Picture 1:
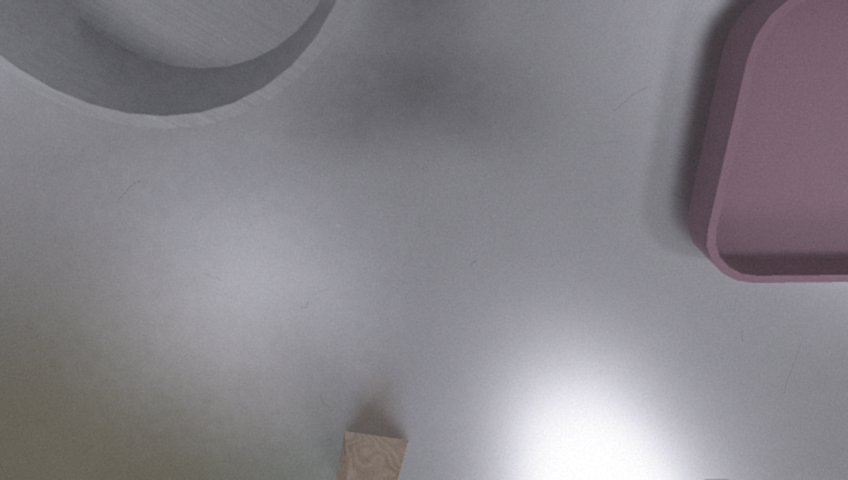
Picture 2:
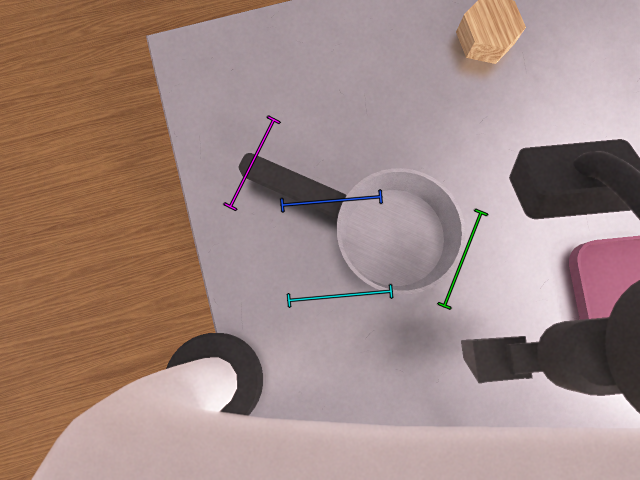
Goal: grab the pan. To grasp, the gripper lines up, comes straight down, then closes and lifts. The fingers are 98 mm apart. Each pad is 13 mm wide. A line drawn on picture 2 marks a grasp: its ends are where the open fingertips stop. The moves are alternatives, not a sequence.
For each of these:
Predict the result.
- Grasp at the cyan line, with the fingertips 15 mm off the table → A finger hits the pan on the way in.
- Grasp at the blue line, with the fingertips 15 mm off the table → It swings in the fingers, since they grip too far from its center of mass.
